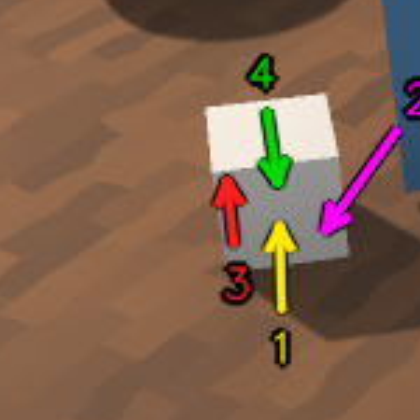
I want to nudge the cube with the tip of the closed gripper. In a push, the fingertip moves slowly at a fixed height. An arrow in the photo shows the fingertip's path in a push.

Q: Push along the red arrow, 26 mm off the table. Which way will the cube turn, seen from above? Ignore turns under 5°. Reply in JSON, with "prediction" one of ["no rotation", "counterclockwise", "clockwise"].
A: {"prediction": "clockwise"}
